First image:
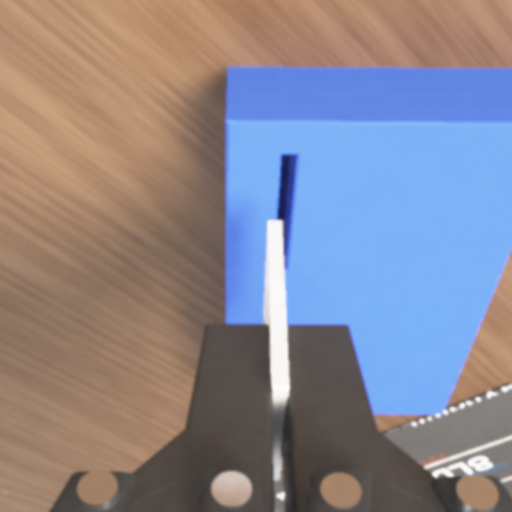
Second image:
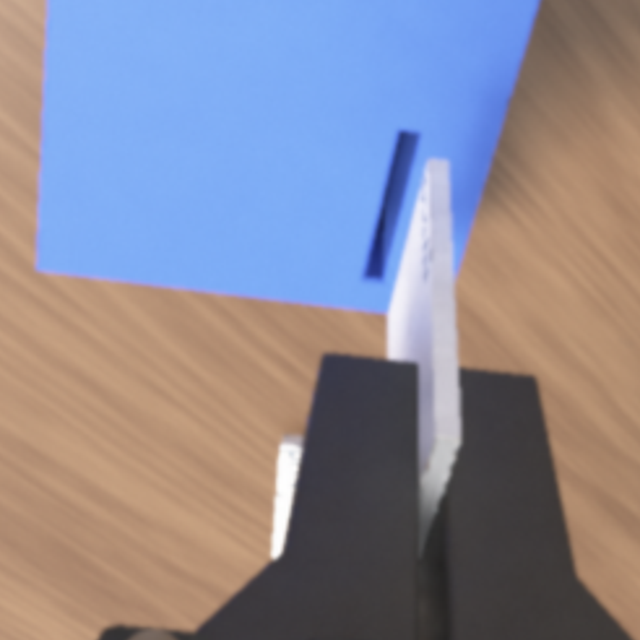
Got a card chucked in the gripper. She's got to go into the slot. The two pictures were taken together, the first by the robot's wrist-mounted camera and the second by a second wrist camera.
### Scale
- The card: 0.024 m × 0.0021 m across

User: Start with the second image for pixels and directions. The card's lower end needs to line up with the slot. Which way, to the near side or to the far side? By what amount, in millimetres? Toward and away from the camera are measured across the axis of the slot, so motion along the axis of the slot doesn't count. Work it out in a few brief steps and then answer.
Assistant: The second image: leading end at [417, 238], slot at [391, 210]
The first image: leading end at [271, 275], slot at [284, 217]
Let g be the gap along the axis, d the offset away from the second image's camera, and s the offset to the right in the second image
s ≈ 2.9 mm
In the second image it looks 2.9 mm out along the axis: 0.73 g + 0.69 d - 0.01 s = 2.9
In the first image it looks 9.3 mm out along the axis: 0.65 g - 0.76 d + 0.06 s = 9.3
Solving: g = 8.5 mm, d = -4.7 mm
Answer: Far side, 4.7 mm
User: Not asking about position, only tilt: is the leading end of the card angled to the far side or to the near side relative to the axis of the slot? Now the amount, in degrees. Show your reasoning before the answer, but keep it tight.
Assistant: If it were straight, the card would be seen about 48° from end-on
It's seen about 48° from end-on
Its back end leans 48 - 48 = 0°
Answer: 0°
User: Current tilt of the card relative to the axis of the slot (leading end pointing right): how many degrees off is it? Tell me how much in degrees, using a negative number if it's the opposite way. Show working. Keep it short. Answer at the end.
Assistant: Leading end at [417, 238]
30 mm back along its center line: [421, 500]
If it were straight, that would be at [421, 500]
The difference has a component of 0.1 px right
At about 11.38 px/mm, that's 0.1 / 11.38 = 0.0 mm
Its back end leans asin(0.0 / 30) = 0° that way
Answer: 0
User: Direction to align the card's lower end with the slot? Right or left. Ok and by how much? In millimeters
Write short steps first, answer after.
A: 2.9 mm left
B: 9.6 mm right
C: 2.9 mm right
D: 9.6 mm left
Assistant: Leading end at [417, 238], slot at [391, 210]
Gap along the axis ≈ 8.5 mm
Pushed straight in, it lands at [416, 180]
Its miss has a component of 25.6 px right
Scale that way ≈ 8.74 px/mm
Offset = 25.6 / 8.74 = 2.9 mm
Answer: A
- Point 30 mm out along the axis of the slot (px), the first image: [290, 356]
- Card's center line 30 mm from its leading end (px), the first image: [275, 426]
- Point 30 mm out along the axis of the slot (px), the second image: [389, 445]
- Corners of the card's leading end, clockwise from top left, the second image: [428, 156], [448, 159], [407, 312], [389, 310]
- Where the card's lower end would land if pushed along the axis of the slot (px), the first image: [270, 240]
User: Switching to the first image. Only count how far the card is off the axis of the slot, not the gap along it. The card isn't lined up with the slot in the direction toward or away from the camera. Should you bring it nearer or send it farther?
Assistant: Nearer
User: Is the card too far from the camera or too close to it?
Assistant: Too far from the camera, by 5.0 mm.
